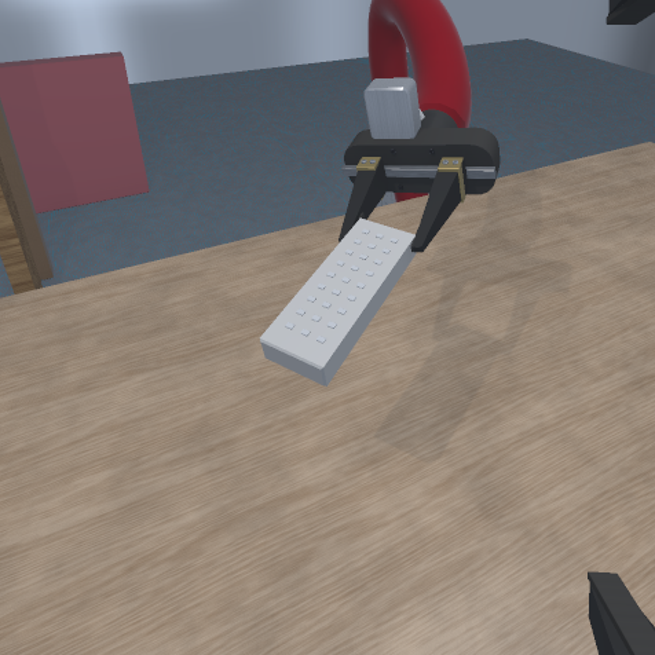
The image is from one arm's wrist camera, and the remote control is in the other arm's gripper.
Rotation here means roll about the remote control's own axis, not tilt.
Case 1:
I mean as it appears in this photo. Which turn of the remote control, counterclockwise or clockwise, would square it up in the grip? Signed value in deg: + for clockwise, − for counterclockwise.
-9
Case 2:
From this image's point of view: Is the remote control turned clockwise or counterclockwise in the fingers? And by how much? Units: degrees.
9 degrees clockwise
